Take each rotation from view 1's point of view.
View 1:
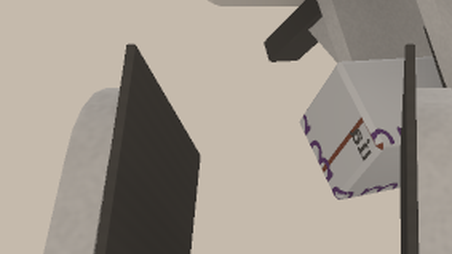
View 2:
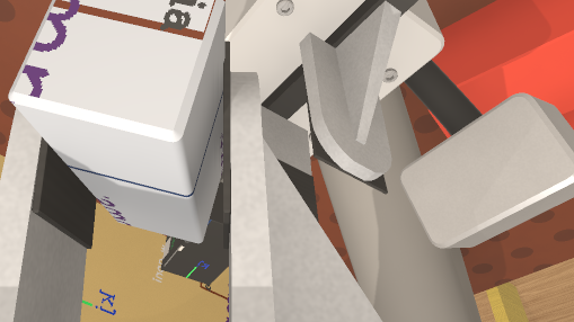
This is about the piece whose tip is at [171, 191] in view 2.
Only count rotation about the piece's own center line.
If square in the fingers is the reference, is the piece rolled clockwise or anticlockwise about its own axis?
anticlockwise
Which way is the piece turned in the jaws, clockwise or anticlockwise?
anticlockwise
